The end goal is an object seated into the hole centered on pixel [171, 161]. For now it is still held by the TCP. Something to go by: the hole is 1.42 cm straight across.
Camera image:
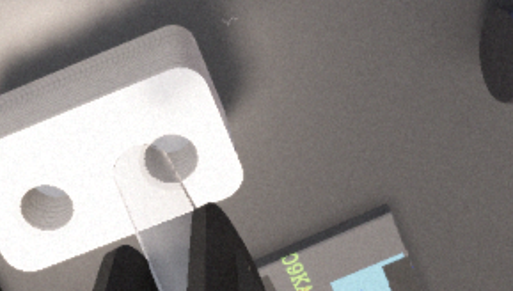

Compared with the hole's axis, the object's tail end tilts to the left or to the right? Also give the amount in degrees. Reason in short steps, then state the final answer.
Leading end at (140, 168)
30 mm back along its center line: (180, 249)
If it were straight, that would be at (141, 242)
The difference has a component of 38.4 px to the right
At about 5.51 px/mm, that's 38.4 / 5.51 = 7.0 mm
Its tail end leans asin(7.0 / 30) = 13° that way, so its leading end points to the left
Final answer: right, 13°

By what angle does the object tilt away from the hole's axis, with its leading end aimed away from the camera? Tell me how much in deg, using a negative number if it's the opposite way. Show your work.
Leading end at (140, 168)
30 mm back along its center line: (180, 249)
If it were straight, that would be at (141, 242)
The difference has a component of 12.5 px further from the camera
At about 4.64 px/mm, that's 12.5 / 4.64 = 2.7 mm
Its tail end leans asin(2.7 / 30) = 5° that way, so its leading end points nearer to the camera
Final answer: -5

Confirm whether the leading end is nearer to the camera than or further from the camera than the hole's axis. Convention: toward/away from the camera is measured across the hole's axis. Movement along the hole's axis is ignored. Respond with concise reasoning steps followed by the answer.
Leading end at (140, 168), hole at (171, 161)
Gap along the axis ≈ 24.4 mm
Pushed straight in, it lands at (140, 124)
Its miss has a component of 38.5 px nearer to the camera
Scale that way ≈ 3.59 px/mm
Offset = 38.5 / 3.59 = 10.7 mm
Final answer: nearer

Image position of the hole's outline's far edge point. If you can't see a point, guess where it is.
(172, 185)

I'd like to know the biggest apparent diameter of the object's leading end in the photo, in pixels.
53 px

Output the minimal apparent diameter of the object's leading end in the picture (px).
44 px

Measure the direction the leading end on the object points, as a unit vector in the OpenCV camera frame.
[-0.31, -0.51, 0.80]
